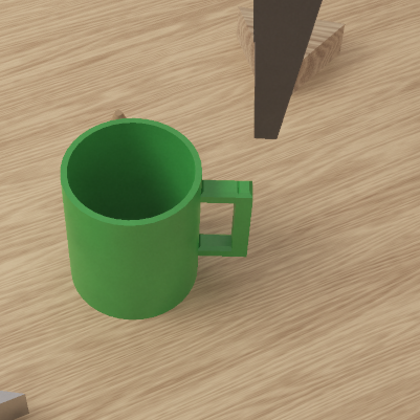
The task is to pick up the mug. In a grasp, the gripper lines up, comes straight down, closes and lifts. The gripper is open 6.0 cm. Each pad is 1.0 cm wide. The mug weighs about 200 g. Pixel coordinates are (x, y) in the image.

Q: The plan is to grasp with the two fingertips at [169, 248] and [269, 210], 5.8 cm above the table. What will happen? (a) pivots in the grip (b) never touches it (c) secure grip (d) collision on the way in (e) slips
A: d
